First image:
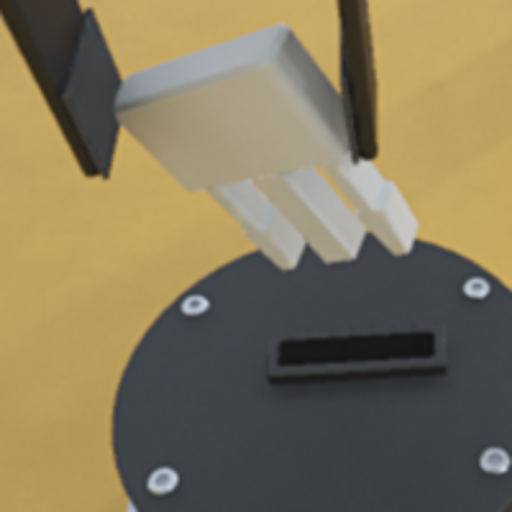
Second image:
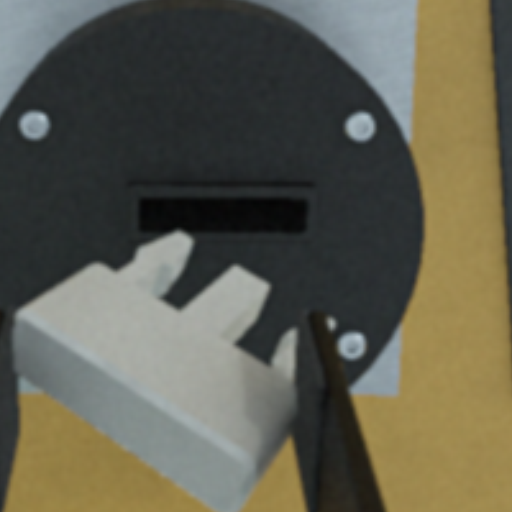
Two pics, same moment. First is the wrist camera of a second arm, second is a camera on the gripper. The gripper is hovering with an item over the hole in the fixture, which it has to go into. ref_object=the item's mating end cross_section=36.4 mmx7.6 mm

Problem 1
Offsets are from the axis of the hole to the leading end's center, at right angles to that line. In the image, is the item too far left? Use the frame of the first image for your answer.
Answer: No
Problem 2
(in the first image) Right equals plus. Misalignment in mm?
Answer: 1.6 mm
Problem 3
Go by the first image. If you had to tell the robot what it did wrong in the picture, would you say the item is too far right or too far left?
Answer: I'd say it's too far right.
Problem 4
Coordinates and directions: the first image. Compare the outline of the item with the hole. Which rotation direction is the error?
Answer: Clockwise
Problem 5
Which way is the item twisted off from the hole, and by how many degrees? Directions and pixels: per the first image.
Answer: Clockwise, 20.7°
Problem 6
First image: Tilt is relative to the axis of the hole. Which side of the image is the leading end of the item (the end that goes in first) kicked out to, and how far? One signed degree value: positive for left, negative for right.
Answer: -26.2°
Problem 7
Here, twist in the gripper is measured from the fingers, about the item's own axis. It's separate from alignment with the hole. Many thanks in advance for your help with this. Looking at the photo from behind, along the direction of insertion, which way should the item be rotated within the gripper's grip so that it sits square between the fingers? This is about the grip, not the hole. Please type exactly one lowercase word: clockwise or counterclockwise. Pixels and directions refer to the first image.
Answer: counterclockwise
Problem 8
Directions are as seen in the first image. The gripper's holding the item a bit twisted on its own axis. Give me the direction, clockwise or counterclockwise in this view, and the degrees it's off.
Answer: Clockwise, 21.0°
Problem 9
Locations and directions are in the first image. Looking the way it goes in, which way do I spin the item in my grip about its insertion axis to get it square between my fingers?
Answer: Counterclockwise
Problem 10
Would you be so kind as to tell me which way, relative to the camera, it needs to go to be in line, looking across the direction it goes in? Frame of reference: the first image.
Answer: Away from the camera
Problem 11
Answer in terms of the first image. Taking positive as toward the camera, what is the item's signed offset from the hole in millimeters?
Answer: +2.7 mm
